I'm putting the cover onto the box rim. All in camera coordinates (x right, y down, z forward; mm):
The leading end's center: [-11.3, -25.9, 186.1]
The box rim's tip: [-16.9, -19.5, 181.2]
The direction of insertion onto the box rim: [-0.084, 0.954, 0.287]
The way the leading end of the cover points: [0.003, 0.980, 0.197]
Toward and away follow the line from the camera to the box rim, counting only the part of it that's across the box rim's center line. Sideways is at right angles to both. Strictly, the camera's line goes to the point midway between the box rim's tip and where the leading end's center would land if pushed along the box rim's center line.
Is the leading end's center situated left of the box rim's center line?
No
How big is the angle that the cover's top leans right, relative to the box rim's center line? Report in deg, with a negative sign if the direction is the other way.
-5
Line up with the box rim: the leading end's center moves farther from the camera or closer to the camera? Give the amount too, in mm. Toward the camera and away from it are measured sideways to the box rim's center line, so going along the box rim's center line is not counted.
Closer, 6.1 mm
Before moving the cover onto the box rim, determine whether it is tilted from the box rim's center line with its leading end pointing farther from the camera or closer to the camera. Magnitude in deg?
Closer, 6°
